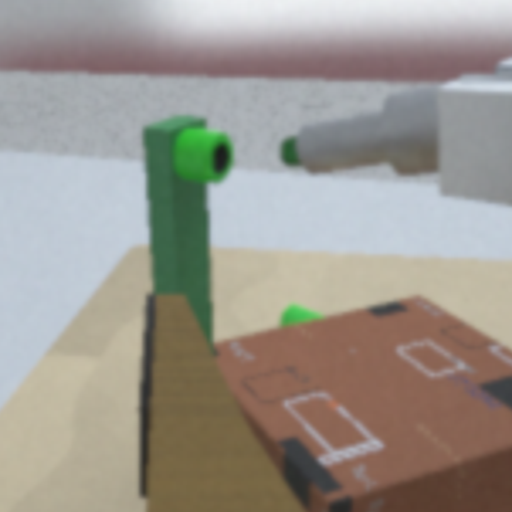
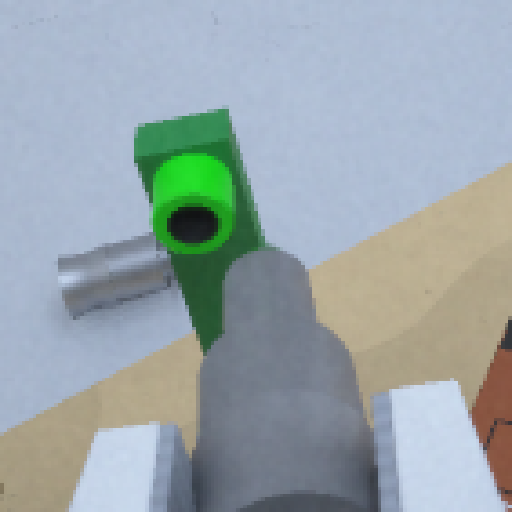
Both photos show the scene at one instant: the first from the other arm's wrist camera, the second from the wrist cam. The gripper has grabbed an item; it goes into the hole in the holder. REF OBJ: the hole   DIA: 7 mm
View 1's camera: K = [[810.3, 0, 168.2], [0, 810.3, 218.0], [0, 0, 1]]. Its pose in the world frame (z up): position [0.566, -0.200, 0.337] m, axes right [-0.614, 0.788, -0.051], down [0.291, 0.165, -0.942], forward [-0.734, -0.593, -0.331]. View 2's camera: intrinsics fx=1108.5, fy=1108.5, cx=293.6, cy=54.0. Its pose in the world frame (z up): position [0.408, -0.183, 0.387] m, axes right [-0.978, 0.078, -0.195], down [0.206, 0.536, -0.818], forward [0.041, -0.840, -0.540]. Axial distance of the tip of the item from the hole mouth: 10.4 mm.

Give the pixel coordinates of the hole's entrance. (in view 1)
(220, 158)
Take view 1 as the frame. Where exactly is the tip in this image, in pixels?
(286, 153)
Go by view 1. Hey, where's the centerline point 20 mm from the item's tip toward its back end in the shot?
(375, 138)
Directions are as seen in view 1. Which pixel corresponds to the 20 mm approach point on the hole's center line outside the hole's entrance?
(305, 170)
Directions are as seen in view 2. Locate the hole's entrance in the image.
(193, 224)
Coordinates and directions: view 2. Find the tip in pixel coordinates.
(264, 265)
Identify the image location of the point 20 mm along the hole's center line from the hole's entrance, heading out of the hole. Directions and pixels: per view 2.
(193, 339)
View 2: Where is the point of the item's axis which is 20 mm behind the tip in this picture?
(274, 356)
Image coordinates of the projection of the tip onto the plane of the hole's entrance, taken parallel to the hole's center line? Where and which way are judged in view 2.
(260, 210)
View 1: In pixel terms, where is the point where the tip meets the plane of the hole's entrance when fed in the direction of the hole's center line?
(244, 147)
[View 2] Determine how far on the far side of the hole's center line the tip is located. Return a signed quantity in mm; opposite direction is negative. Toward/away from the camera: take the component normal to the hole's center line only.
-2
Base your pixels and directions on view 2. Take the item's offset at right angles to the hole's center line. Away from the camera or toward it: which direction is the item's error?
Toward the camera.
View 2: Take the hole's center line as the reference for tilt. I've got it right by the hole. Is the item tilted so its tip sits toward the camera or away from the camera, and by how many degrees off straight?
Tip away from the camera, 14.8°
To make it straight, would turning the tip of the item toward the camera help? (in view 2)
Yes
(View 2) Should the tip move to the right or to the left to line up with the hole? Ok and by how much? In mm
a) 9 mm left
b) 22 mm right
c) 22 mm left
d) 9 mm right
a
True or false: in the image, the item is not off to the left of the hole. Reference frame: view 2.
True
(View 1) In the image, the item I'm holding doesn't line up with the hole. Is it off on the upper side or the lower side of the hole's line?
upper
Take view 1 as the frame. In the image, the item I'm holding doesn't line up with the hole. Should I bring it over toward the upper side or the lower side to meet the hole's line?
lower
